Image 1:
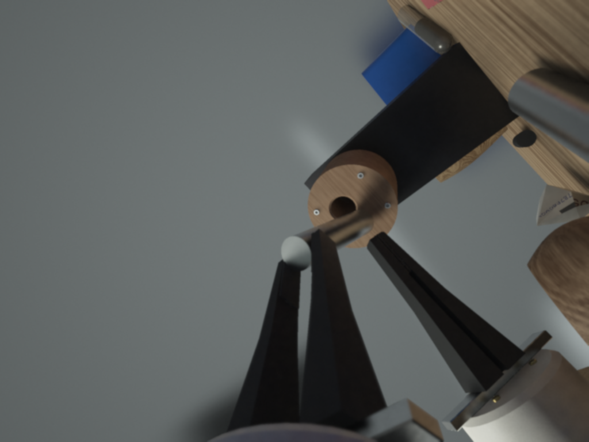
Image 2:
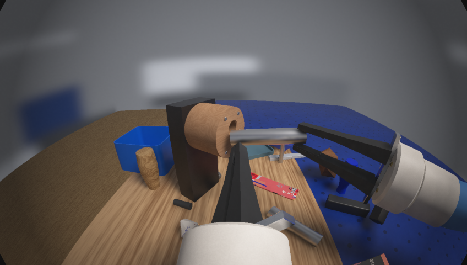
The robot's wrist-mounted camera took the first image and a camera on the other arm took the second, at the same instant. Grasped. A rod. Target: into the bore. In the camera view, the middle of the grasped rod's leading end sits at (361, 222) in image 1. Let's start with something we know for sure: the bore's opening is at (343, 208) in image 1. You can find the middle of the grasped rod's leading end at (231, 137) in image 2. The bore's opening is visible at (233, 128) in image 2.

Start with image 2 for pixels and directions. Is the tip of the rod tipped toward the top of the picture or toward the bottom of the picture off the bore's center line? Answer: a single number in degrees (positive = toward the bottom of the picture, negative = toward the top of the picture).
14

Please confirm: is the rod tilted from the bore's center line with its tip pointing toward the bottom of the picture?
yes

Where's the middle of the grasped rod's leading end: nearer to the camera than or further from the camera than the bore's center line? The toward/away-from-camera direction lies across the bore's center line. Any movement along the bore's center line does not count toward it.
nearer

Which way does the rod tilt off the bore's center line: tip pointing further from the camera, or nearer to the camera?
nearer

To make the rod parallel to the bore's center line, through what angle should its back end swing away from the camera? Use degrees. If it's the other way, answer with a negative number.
-16
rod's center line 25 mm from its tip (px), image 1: (348, 228)
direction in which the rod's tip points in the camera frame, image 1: [0.56, -0.19, 0.81]
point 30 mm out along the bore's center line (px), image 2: (252, 132)
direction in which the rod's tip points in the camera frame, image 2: [-0.97, 0.03, 0.23]
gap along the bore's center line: 8.0 mm
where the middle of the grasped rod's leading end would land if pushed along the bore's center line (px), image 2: (226, 136)
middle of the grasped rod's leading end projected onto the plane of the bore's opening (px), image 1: (362, 218)
